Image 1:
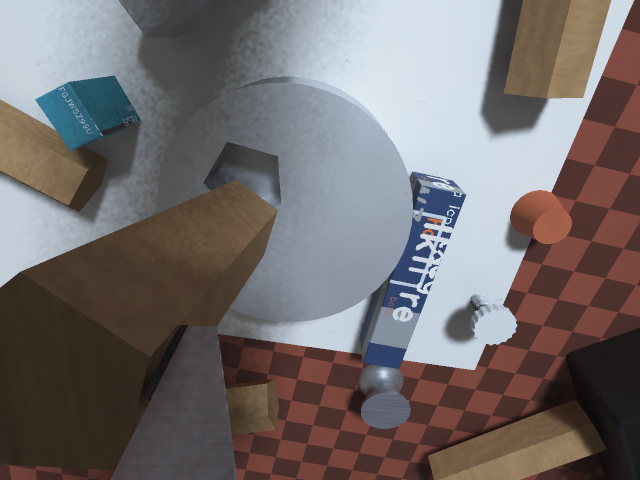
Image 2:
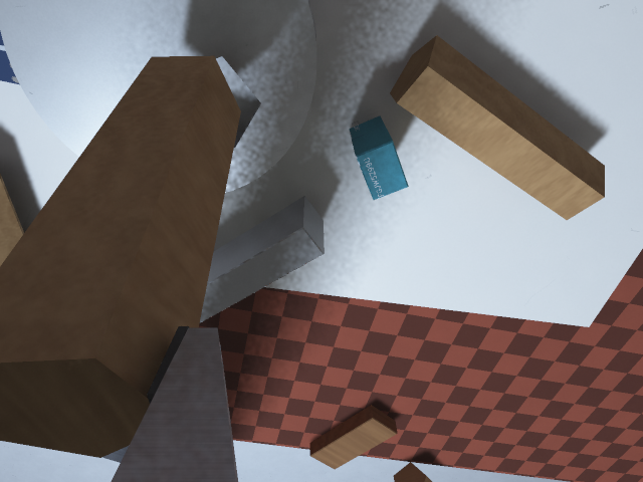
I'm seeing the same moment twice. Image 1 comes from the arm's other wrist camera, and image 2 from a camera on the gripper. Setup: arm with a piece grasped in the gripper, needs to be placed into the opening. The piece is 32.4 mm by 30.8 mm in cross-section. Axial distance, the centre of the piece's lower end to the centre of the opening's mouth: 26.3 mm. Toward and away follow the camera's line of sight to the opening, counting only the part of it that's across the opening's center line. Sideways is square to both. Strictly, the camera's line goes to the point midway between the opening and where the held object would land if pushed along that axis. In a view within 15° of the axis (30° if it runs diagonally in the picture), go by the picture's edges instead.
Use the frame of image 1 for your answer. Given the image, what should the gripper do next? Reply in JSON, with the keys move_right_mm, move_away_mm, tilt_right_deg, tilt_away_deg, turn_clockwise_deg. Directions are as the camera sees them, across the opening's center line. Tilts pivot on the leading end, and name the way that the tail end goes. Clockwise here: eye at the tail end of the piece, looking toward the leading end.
{"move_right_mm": -5.5, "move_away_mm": -6.8, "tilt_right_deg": 8, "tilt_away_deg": 8, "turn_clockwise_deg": -20}
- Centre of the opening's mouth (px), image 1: (245, 181)
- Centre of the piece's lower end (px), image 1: (238, 222)
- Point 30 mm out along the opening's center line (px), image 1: (231, 205)
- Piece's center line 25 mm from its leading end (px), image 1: (220, 237)
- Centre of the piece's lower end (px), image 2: (191, 97)
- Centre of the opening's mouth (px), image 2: (214, 105)
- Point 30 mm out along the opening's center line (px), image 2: (196, 125)
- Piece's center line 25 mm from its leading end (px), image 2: (177, 132)
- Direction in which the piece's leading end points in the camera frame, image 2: [-0.06, -0.67, 0.74]
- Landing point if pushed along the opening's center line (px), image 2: (208, 82)
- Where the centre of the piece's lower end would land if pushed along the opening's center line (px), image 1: (249, 199)
